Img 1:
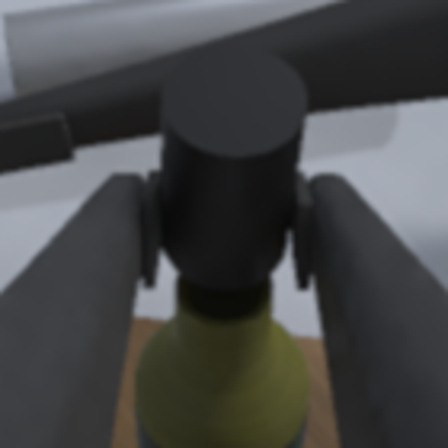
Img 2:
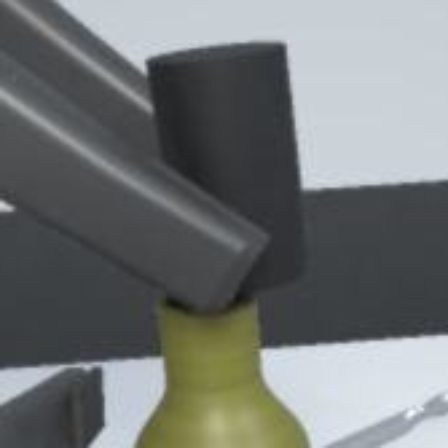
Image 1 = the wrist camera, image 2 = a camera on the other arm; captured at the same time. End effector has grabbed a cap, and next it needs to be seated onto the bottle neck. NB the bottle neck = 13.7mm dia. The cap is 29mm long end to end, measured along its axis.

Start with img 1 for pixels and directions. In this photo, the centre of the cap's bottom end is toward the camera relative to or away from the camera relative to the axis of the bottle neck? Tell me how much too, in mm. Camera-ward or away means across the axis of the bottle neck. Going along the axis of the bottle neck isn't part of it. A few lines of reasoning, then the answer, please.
Img 1: bottom at (224, 237), bottle neck at (224, 286)
Img 2: bottom at (246, 273), bottle neck at (206, 298)
Let g be the gap along the axis, d the offset away from img 1's camera, and s the offset to the right in img 1
s ≈ -0.1 mm
In img 1 it looks 6.8 mm out along the axis: 0.58 g + 0.81 d = 6.8
In img 2 it looks 2.8 mm out along the axis: 0.95 g - 0.09 d - 0.29 s = 2.8
Solving: g = 3.5 mm, d = 5.9 mm
Final answer: away, 5.9 mm
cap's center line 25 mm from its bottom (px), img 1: (233, 119)
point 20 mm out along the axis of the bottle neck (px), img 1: (226, 192)
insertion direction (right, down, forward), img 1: [0.00, 0.64, 0.77]
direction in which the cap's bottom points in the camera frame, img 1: [-0.03, 0.60, 0.80]
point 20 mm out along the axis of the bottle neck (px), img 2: (191, 151)
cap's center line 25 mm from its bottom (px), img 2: (220, 83)
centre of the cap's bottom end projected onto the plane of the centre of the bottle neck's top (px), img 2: (248, 297)
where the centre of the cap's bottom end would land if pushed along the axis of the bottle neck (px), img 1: (224, 252)
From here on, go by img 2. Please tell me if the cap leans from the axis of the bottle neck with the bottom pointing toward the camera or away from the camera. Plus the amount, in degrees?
away, 1 deg
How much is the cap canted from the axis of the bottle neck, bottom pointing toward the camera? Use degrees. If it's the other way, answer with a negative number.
-1
